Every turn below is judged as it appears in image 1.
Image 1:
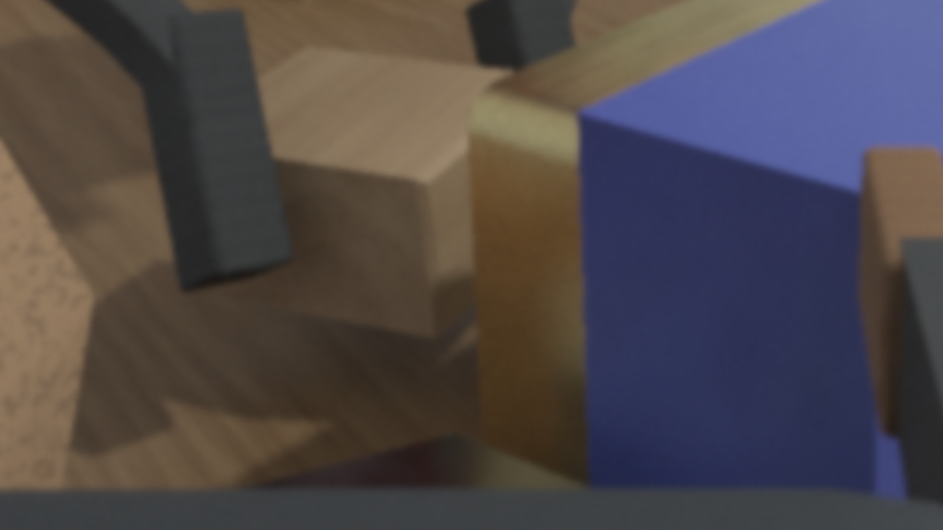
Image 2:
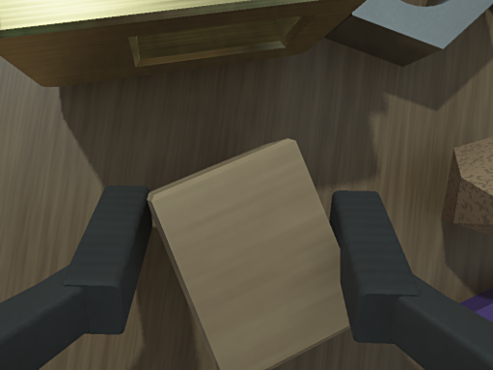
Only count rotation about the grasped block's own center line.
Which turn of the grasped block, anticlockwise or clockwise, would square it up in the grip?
Clockwise
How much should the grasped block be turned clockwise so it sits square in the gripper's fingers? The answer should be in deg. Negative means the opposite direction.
14.6
